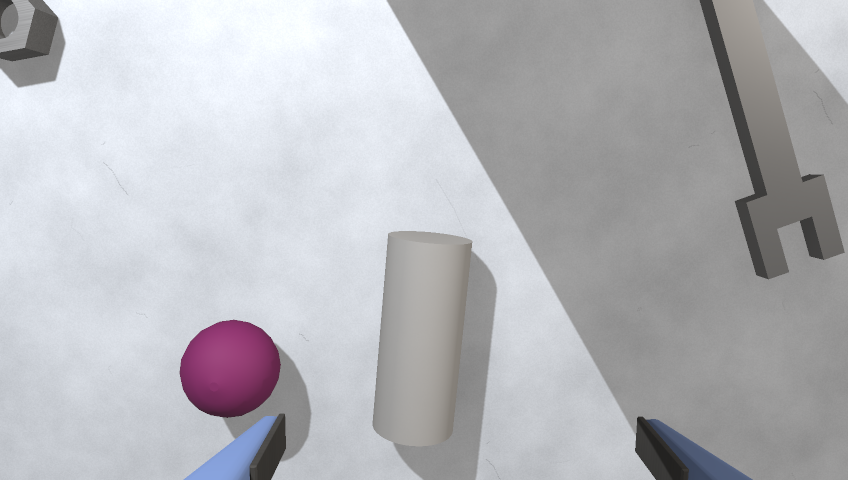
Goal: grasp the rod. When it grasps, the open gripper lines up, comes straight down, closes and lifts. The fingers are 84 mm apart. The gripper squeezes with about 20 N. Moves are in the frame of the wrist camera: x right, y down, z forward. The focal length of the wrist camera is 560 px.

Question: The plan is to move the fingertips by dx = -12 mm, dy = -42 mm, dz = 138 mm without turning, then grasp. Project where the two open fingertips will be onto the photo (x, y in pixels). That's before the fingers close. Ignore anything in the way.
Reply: (331, 247) and (504, 249)

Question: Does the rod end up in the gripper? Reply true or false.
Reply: true
